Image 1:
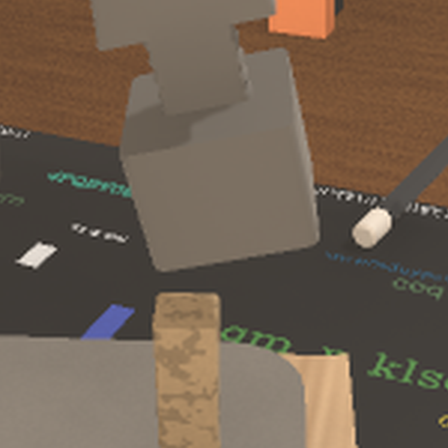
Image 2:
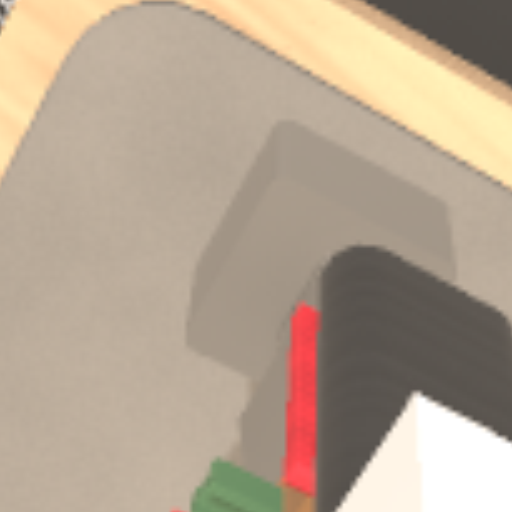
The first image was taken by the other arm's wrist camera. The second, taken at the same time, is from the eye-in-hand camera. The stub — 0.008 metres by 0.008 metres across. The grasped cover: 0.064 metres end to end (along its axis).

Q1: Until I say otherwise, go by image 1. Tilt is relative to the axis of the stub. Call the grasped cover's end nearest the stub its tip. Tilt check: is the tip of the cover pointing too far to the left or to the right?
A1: right
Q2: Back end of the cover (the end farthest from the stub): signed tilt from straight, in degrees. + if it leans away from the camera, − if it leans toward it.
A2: -4°
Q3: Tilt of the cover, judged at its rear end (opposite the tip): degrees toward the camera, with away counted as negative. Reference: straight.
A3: 4°
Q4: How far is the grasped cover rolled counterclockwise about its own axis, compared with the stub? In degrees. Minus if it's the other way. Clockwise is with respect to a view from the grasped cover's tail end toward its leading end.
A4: 1
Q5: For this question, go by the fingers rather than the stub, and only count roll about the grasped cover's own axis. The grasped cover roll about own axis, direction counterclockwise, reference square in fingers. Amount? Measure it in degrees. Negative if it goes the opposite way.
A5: 1
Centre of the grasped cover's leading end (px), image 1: [237, 213]
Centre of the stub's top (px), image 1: [186, 310]
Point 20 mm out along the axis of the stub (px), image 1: [182, 172]
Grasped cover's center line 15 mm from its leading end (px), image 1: [209, 107]
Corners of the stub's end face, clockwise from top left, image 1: [157, 292], [219, 293], [216, 329], [152, 328]
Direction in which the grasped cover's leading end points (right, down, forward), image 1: [0.24, 0.87, 0.44]
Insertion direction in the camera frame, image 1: [0.04, 0.92, 0.39]
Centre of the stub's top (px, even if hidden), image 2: [292, 272]
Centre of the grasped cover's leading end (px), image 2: [320, 240]
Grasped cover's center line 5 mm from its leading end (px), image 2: [320, 259]
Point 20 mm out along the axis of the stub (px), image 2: [294, 310]
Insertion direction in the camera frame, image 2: [-0.05, -0.29, 0.95]
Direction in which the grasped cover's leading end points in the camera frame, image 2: [-0.02, -0.49, 0.87]
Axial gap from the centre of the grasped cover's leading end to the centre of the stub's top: 14 mm
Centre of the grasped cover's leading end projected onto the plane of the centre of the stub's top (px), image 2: [318, 217]
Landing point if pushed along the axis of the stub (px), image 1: [237, 309]
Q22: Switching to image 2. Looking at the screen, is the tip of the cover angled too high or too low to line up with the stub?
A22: Too high
